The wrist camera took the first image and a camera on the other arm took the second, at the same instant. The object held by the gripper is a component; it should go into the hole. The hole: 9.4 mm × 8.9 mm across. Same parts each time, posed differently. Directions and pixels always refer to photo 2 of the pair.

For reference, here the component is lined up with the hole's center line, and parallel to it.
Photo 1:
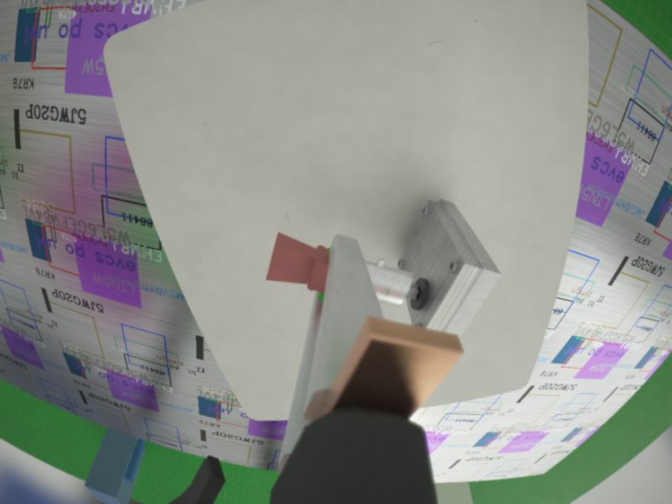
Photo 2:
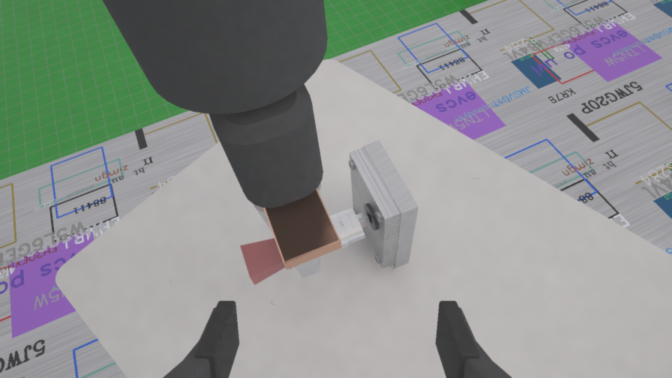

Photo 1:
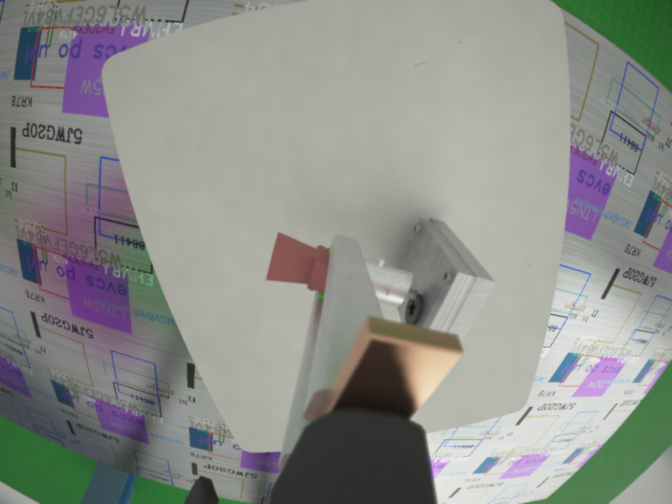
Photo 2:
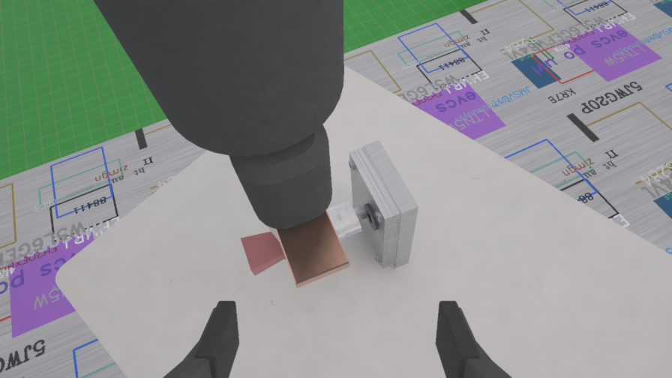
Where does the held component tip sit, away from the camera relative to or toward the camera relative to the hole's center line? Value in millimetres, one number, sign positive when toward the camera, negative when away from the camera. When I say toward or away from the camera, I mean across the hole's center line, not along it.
-7

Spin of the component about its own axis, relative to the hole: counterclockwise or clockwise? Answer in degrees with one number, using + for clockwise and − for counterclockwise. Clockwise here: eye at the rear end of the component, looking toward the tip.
7

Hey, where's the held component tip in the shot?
(364,211)

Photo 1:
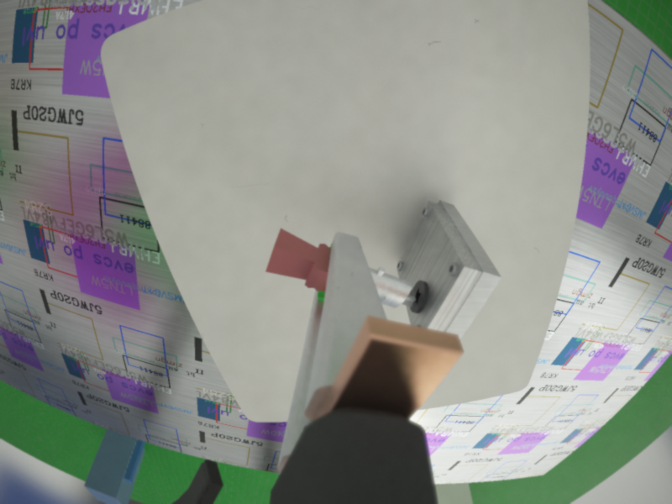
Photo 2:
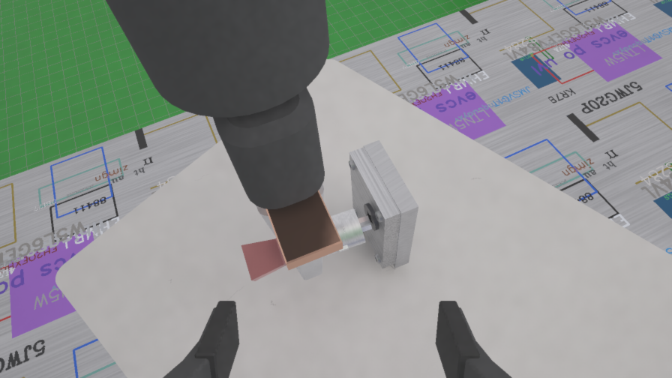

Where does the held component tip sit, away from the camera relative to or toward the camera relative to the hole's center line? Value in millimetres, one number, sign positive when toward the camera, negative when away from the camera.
1

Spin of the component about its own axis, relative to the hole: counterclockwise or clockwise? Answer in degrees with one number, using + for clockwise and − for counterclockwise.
19

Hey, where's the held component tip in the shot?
(369,221)

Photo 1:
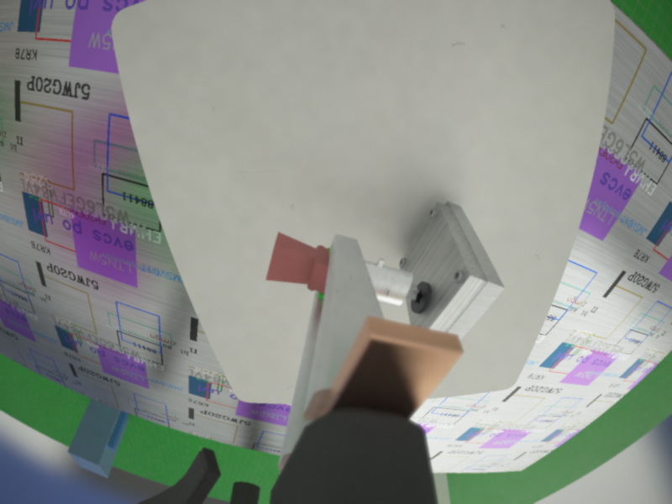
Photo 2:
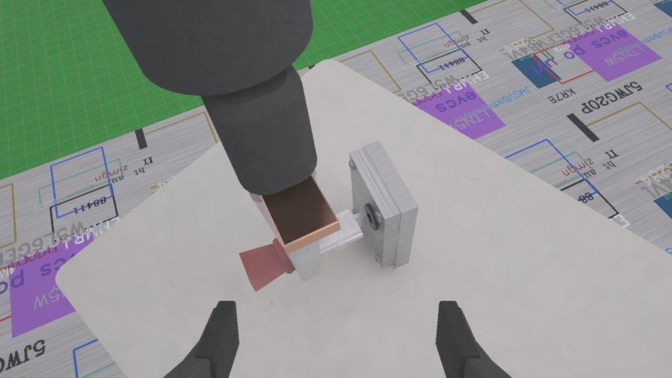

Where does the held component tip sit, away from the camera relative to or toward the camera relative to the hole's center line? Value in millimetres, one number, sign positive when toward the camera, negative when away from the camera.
-1

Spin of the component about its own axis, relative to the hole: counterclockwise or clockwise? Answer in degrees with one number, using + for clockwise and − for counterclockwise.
-4

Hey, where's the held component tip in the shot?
(364,218)
